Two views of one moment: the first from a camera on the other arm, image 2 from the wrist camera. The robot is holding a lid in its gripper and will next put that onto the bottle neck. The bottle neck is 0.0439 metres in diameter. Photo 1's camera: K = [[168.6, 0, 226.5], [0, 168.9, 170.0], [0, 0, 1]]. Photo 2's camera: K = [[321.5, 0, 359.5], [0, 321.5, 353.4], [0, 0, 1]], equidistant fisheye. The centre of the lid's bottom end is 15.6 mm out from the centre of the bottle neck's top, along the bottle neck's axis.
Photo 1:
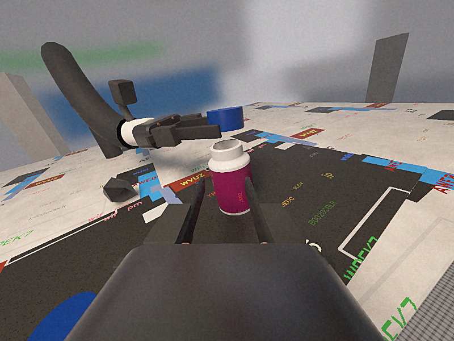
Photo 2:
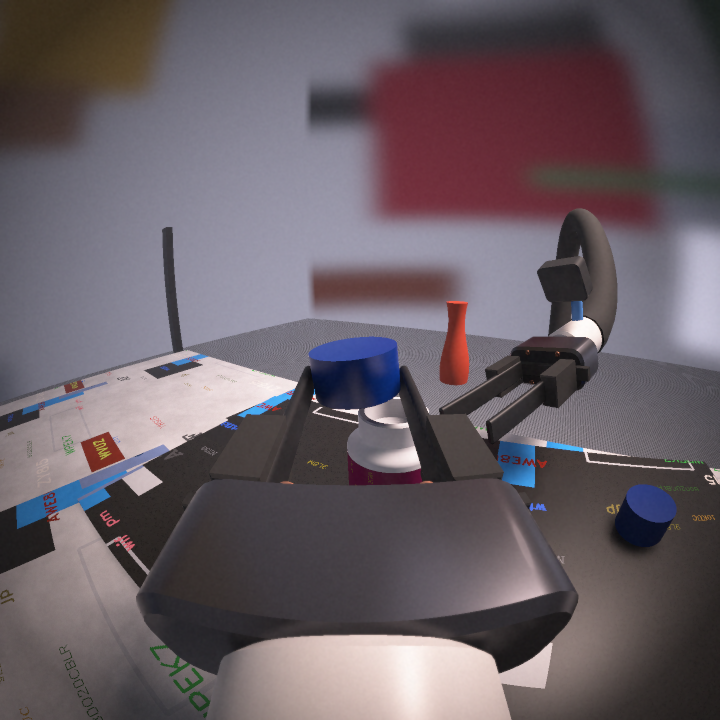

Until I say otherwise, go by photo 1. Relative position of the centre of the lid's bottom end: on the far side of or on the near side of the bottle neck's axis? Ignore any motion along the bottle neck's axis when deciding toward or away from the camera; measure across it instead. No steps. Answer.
far side

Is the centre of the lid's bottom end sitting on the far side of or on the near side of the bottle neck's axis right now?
far side

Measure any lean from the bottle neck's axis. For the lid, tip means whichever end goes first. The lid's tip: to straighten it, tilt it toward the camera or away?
Away, by 5°.

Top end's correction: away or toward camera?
toward

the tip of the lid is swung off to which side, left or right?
left

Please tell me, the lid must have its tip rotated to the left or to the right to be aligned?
To the right.
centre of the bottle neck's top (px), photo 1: [225, 144]
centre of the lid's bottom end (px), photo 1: [227, 128]
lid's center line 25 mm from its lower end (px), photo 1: [224, 110]
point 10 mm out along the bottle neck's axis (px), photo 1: [224, 137]
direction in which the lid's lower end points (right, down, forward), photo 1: [0.14, 0.91, 0.39]
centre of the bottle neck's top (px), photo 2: [393, 410]
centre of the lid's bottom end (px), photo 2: [358, 391]
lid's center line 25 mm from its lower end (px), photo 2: [352, 349]
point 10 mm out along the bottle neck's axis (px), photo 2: [393, 395]
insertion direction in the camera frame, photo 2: [0.03, 0.96, 0.27]
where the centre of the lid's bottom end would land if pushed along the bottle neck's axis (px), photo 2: [358, 415]
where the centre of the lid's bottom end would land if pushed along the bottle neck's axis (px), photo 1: [228, 139]

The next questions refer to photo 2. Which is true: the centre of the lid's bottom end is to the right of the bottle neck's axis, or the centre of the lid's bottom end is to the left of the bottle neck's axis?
left

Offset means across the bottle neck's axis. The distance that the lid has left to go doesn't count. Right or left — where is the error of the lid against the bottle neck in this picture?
Left
